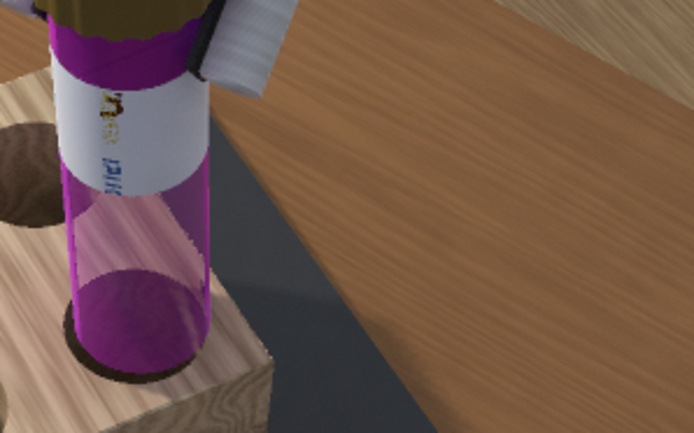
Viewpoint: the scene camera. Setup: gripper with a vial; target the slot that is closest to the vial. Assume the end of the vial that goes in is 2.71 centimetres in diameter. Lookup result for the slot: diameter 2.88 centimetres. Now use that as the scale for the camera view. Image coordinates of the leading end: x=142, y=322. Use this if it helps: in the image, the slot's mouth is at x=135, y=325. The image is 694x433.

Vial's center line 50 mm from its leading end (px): x=134, y=151
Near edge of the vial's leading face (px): x=140, y=370
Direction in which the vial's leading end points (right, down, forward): [0.02, 0.54, 0.84]
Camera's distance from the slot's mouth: 48.8 cm
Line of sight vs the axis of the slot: 37°
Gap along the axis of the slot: 2.5 mm
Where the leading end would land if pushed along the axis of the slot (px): x=142, y=329
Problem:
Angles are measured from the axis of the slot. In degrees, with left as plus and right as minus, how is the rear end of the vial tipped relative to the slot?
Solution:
+3°
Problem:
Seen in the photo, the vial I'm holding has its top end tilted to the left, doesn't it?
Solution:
Yes
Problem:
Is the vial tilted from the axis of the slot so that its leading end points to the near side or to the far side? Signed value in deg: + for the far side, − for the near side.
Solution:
-1
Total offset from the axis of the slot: 1.7 mm
